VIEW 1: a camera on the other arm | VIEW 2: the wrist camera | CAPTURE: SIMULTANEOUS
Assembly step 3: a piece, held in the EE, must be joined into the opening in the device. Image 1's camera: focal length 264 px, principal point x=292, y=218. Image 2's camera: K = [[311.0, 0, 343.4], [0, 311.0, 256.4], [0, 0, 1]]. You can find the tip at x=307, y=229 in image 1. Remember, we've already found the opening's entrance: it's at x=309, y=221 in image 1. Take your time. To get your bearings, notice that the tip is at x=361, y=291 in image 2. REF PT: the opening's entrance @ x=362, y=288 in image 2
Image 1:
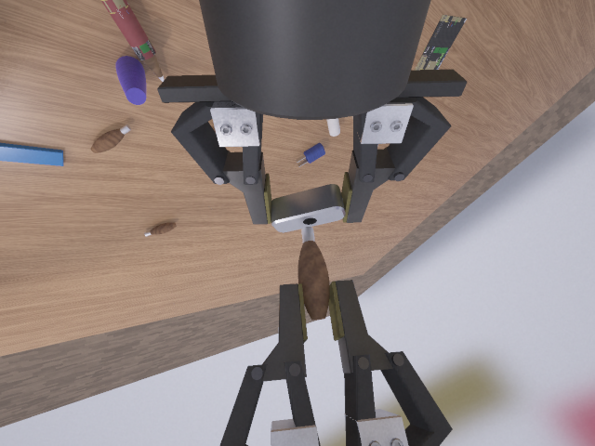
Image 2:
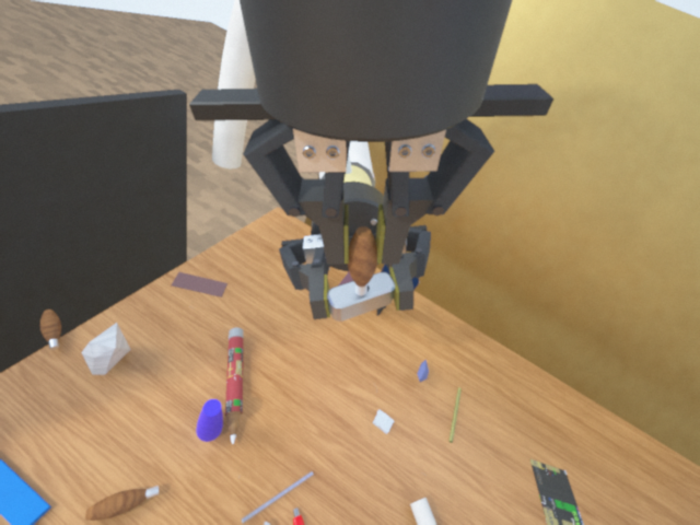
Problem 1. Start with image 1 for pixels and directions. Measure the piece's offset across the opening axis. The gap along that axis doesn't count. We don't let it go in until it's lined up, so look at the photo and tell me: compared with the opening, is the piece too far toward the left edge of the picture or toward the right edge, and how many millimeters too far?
Toward the left edge, 2 mm
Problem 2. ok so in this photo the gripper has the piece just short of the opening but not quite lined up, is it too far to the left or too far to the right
too far to the left
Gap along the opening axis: 3 mm
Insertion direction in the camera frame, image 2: [0.02, 0.66, 0.75]
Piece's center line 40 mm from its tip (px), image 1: x=316, y=300
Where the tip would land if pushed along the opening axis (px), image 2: x=360, y=293
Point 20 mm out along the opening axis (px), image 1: x=314, y=254
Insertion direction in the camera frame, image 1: [-0.08, -0.87, 0.49]
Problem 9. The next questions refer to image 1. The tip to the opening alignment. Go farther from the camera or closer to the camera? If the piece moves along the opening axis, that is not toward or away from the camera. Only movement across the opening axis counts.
Closer
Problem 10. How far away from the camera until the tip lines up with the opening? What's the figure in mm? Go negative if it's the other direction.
-4
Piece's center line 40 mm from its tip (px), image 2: x=362, y=244
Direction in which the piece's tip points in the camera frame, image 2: [0.02, 0.66, 0.75]
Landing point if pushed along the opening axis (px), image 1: x=306, y=224
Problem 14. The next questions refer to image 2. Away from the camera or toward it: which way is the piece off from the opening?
toward
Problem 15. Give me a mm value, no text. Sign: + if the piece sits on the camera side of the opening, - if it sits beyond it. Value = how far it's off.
4
